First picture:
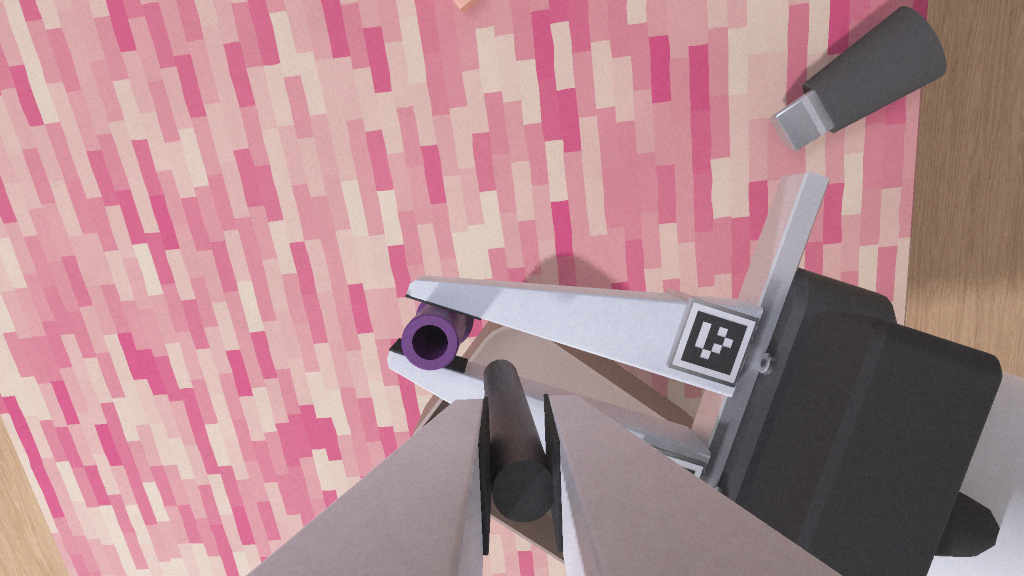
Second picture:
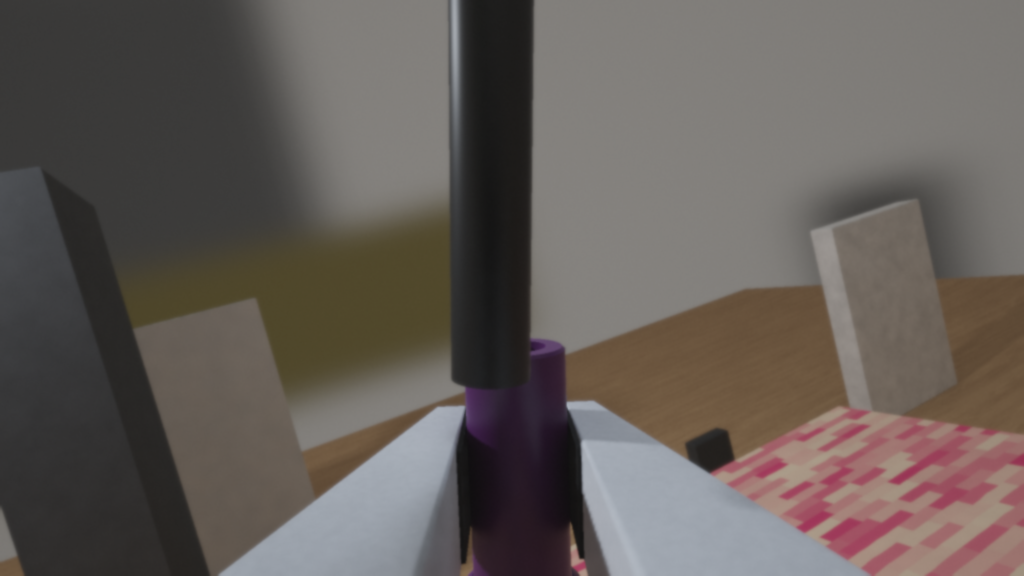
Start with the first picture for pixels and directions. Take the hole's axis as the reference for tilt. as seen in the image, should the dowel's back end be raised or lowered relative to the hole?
it should be lowered.

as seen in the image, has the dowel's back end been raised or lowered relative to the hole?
it's been raised.

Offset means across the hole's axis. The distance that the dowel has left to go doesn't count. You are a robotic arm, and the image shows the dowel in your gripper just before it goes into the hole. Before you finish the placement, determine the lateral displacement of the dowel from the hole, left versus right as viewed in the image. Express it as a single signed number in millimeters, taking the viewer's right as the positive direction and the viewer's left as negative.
+15 mm

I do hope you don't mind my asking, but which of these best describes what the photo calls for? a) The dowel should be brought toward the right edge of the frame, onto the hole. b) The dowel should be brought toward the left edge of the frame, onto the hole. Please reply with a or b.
b

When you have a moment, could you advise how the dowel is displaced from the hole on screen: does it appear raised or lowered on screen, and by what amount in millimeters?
Lowered, 7 mm

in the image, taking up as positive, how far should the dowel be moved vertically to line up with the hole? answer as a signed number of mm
+7 mm

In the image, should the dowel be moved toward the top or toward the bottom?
Top

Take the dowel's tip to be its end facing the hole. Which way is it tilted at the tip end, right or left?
left

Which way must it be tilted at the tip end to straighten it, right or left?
right

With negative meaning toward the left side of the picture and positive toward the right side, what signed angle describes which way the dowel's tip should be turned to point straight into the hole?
+3.1°
